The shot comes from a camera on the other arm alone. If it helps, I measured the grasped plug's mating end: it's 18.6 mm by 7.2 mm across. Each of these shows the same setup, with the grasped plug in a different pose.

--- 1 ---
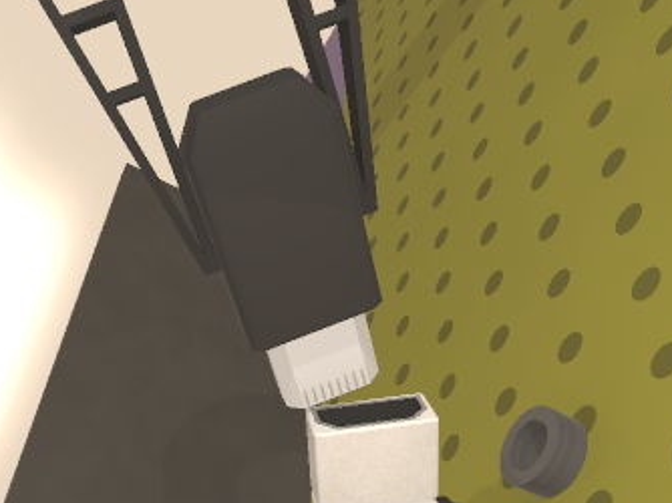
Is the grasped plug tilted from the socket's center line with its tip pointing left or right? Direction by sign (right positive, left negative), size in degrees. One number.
11
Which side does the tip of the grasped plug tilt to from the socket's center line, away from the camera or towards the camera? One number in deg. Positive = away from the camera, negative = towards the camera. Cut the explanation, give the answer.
9
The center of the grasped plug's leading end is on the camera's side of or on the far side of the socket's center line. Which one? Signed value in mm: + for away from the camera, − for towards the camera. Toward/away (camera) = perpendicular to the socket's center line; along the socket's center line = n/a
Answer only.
6
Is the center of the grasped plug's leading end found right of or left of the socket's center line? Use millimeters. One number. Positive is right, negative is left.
-7
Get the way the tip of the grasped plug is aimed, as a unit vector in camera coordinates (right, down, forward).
[0.28, 0.76, 0.58]

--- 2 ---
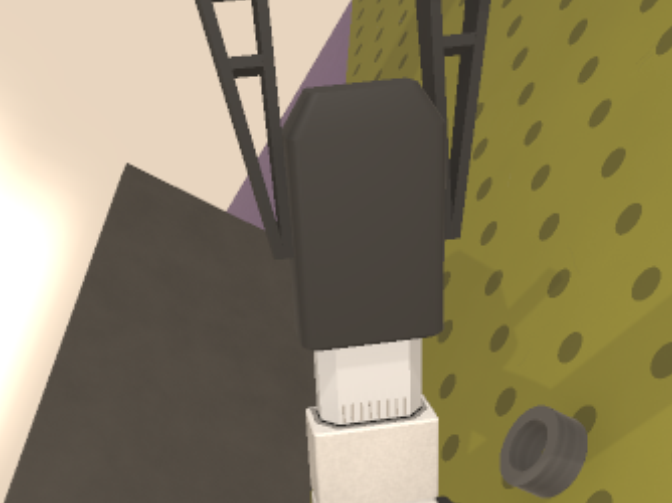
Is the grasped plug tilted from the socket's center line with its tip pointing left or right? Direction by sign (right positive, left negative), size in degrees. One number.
0
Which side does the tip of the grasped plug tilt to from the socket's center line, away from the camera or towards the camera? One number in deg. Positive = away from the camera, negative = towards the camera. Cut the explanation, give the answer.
0
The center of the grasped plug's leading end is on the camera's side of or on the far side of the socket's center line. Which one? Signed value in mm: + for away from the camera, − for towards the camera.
0
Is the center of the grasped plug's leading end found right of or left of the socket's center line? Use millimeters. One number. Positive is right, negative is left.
0
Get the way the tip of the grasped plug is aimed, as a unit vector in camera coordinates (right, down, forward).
[0.08, 0.87, 0.48]
